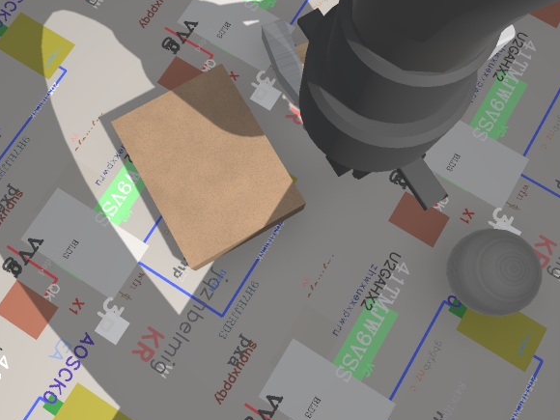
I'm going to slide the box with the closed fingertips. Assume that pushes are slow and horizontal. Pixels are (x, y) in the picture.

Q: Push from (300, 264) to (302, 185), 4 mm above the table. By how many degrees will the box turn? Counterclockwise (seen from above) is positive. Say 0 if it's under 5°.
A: 18
